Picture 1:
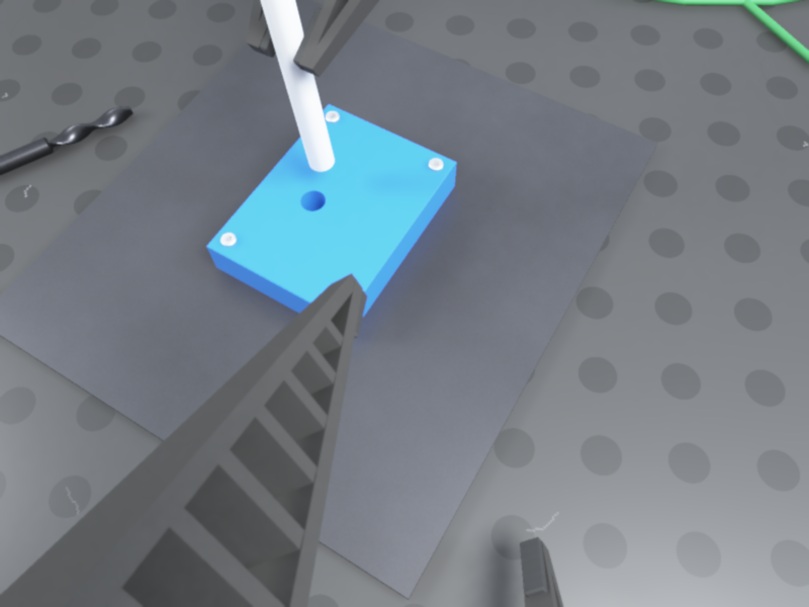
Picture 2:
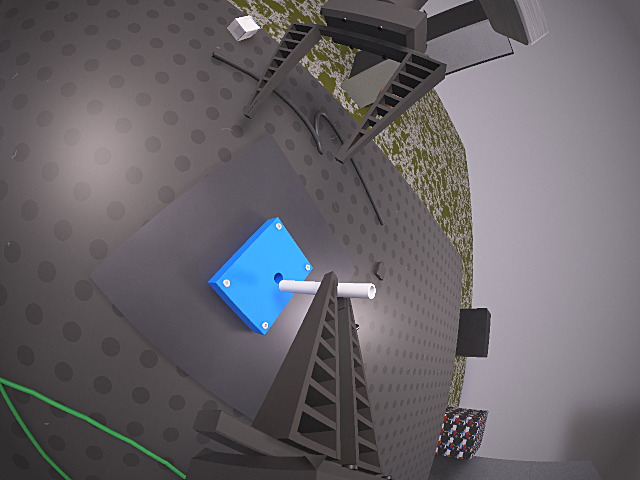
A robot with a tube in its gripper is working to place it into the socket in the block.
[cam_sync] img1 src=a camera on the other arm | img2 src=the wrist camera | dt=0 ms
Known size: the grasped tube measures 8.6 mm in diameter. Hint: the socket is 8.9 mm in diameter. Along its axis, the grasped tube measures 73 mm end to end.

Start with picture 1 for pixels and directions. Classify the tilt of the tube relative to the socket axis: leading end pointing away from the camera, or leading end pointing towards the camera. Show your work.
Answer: If it were straight, the tube would be seen about 40° from end-on
It's seen about 43° from end-on
Its rear end leans 43 - 40 = 3° away from the camera, so its leading end points towards the camera
Answer: Towards
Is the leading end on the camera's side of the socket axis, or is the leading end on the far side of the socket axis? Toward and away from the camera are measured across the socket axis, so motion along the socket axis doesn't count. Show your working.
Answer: Picture 1: leading end at [321, 161], socket at [313, 200]
Picture 2: leading end at [283, 285], socket at [278, 278]
Let g be the gap along the axis, d the offset away from picture 1's camera, and s the offset to the right in picture 1
s ≈ 5.5 mm
In picture 1 it looks 12.3 mm out along the axis: 0.6 g + 0.8 d - 0.01 s = 12.3
In picture 2 it looks 5.7 mm across the axis (down is positive): 1.0 d - 0.05 s = 5.7
Solving: g = 12.6 mm, d = 6.0 mm
Answer: Far side
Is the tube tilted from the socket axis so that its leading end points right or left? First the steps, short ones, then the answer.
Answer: Leading end at [321, 161]
50 mm back along its center line: [288, 40]
If it were straight, that would be at [300, 43]
The difference has a component of 10.6 px left
At about 3.64 px/mm, that's 10.6 / 3.64 = 2.9 mm
Its rear end leans asin(2.9 / 50) = 3° that way, so its leading end points right
Answer: Right
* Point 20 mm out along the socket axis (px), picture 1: [305, 164]
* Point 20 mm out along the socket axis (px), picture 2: [295, 278]
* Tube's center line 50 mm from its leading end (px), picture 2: [338, 289]
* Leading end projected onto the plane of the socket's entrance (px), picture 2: [272, 285]
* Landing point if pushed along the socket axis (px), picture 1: [325, 184]
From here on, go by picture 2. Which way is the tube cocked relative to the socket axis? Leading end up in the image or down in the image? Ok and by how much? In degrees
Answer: Up, 3°
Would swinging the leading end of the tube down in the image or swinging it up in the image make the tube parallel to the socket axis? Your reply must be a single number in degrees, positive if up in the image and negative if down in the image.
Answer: -3
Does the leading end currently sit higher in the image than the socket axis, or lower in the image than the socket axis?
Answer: Lower
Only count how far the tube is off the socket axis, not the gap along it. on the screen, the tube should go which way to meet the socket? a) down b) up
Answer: b
